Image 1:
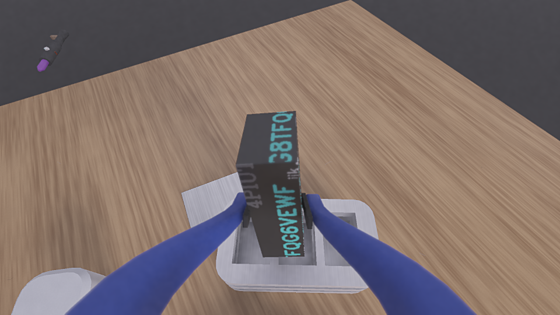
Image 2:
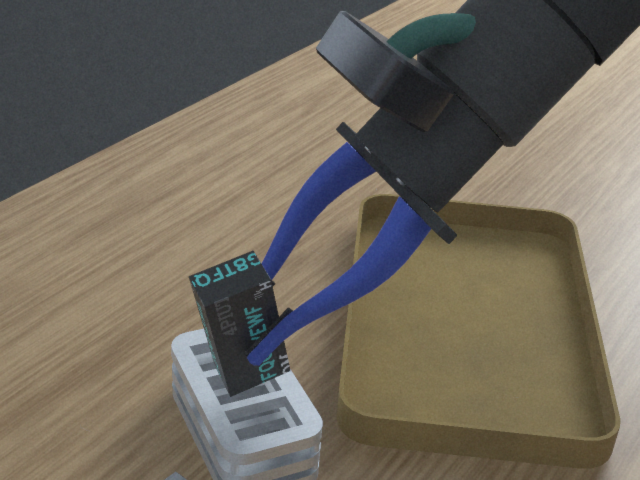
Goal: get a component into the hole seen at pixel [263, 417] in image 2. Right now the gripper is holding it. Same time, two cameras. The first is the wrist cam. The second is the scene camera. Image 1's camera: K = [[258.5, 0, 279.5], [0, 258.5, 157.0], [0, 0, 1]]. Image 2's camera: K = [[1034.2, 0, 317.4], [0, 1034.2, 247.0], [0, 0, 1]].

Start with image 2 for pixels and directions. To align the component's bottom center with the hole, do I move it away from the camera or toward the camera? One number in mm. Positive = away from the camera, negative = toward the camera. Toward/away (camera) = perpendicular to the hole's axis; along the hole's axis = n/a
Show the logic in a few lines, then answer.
Image 2: bottom at (252, 369), hole at (263, 417)
Image 1: bottom at (284, 229), hole at (253, 235)
Let g be the gap along the axis, d the offset away from image 2's camera, and s the offset to the right in image 2
s ≈ -6.6 mm
In image 2 it looks 25.2 mm out along the axis: 0.73 g + 0.68 d + 0.01 s = 25.2
In image 1 it looks -1.5 mm out along the axis: 0.3 g - 0.61 d - 0.73 s = -1.5
Solving: g = 17.1 mm, d = 18.8 mm
Final answer: -18.8
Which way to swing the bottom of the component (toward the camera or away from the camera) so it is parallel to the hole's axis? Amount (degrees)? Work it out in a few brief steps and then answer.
If it were straight, the component would be seen about 50° from end-on
It's seen about 39° from end-on
Its top leans 50 - 39 = 11° toward the camera, so its bottom points away from the camera
Final answer: Toward, 11°
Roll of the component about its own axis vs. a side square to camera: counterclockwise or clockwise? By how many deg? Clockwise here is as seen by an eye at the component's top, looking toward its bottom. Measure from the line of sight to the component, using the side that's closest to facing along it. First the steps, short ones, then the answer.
Across its bottom, its midline runs from (222, 381) to (282, 356)
Square to the camera, that would run from (221, 377) to (284, 360)
So it's rolled about 11° counterclockwise
Final answer: Counterclockwise, 11°
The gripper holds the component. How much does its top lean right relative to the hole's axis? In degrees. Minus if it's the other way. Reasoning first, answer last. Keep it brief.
Bottom at (252, 369)
50 mm back along its center line: (236, 306)
If it were straight, that would be at (255, 292)
The difference has a component of 17.7 px left
At about 2.01 px/mm, that's 17.7 / 2.01 = 8.8 mm
Its top leans asin(8.8 / 50) = 10° that way, so its bottom points right
Final answer: -10
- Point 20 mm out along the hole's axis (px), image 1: (250, 225)
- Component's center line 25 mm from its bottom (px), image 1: (280, 203)
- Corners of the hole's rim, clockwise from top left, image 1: (237, 210), (272, 210), (270, 264), (231, 263)
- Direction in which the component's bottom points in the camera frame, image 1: [0.10, 0.74, 0.67]
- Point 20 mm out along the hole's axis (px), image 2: (264, 388)
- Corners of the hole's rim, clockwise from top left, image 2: (224, 411), (285, 395), (303, 424), (239, 441)
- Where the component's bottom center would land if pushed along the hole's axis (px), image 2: (251, 393)
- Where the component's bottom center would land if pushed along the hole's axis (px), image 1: (283, 238)
